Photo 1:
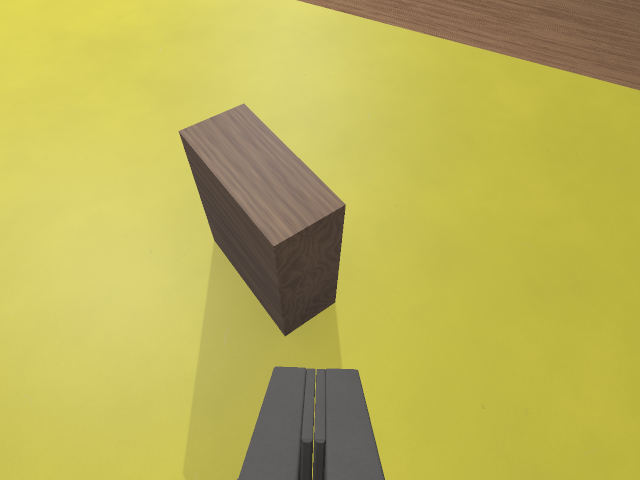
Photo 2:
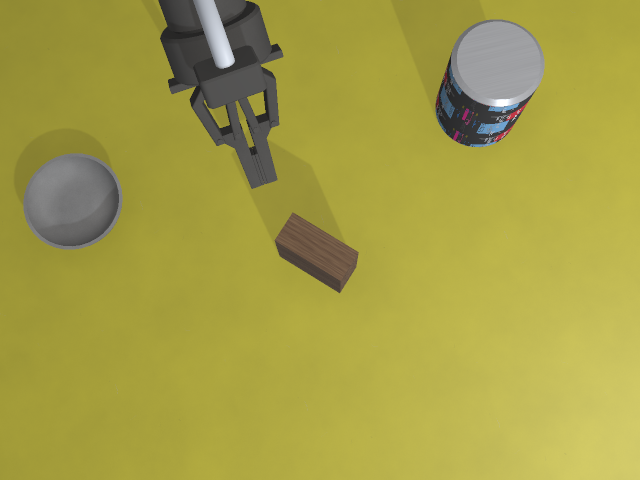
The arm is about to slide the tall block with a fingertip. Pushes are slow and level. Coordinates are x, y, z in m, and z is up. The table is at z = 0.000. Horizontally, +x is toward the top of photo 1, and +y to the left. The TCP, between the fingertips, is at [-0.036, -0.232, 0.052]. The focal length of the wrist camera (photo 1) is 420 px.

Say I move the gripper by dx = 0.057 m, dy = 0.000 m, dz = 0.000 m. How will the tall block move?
It slides, and turns counterclockwise by about 10° (seen from above).

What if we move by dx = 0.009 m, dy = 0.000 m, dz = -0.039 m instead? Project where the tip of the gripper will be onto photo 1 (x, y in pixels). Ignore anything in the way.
[314, 399]

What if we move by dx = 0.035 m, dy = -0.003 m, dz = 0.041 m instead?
[331, 204]
